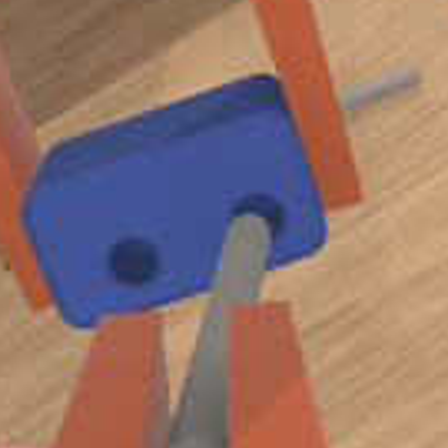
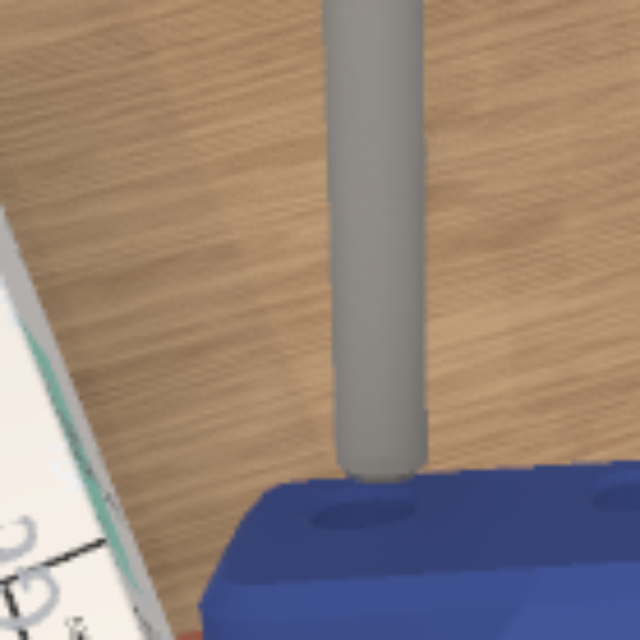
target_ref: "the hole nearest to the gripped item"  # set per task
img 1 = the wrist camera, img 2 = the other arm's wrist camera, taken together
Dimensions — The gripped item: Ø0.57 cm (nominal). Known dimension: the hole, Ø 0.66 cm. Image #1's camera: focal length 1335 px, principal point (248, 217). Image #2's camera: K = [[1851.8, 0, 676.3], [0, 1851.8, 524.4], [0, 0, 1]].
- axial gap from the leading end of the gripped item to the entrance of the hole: 2.1 mm
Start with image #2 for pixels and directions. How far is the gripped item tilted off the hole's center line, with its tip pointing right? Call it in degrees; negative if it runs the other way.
-5
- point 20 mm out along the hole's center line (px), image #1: (262, 273)
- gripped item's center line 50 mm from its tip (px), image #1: (208, 403)
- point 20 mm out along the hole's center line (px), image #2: (323, 188)
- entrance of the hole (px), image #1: (258, 221)
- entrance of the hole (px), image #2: (361, 506)
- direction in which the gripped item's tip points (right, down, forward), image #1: [0.08, -0.31, 0.95]
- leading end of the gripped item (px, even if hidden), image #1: (249, 232)
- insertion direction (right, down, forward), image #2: [0.05, 0.93, 0.36]
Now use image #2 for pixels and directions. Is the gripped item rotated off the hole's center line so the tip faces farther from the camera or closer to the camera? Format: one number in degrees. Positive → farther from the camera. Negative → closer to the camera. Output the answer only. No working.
2
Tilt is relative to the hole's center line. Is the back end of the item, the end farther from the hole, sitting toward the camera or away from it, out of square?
Toward the camera
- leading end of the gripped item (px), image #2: (381, 472)
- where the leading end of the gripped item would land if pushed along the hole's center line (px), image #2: (385, 503)
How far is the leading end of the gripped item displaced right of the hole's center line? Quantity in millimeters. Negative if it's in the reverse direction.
1.5
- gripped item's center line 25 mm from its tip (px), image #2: (374, 64)
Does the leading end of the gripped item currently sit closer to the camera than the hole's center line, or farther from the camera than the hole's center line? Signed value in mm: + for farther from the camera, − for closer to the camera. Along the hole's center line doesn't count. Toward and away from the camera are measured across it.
0.1
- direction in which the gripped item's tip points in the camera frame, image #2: [-0.04, 0.93, 0.37]
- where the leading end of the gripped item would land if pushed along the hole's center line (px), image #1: (249, 227)
